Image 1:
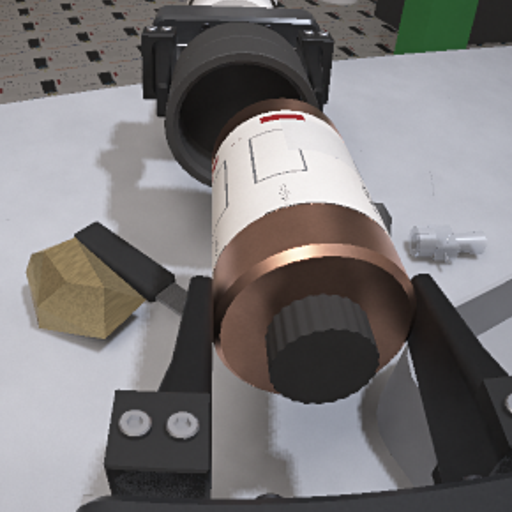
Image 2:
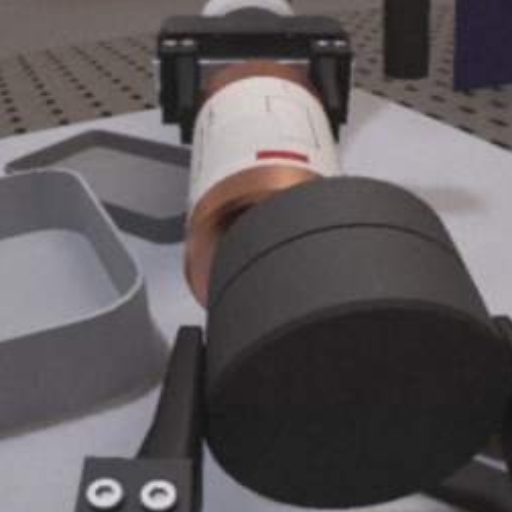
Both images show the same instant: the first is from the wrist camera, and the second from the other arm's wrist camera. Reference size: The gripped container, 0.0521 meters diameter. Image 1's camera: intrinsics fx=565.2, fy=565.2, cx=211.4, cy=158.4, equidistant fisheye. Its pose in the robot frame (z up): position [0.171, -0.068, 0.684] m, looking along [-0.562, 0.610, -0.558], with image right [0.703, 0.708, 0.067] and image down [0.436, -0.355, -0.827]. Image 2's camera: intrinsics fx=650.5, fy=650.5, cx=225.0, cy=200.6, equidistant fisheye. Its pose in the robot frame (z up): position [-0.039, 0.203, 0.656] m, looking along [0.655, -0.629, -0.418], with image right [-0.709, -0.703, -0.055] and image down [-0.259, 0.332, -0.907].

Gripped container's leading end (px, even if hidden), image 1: (278, 158)
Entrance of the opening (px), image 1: (242, 126)
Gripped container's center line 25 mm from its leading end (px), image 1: (285, 189)
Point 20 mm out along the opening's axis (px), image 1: (245, 149)
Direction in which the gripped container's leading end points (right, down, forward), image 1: [0.00, -0.44, 0.90]
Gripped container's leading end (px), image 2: (276, 271)
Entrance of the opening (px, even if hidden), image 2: (333, 286)
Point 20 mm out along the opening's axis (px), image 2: (324, 243)
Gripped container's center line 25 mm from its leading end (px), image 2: (270, 220)
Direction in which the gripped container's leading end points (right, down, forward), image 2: [0.01, 0.54, -0.84]
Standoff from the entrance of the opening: 15.5 mm
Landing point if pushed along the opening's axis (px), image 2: (280, 306)
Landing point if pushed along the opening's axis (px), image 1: (274, 140)

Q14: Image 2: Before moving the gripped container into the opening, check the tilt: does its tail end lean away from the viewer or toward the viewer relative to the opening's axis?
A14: Toward

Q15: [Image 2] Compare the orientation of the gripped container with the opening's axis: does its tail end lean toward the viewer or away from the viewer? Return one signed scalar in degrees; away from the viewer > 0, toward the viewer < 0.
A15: -3

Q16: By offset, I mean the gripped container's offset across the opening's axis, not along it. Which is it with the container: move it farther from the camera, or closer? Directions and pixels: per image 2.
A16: Move it closer to the camera, 3.4 mm.

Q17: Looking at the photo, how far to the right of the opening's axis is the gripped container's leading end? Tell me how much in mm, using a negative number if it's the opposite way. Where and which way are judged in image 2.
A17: -14.5
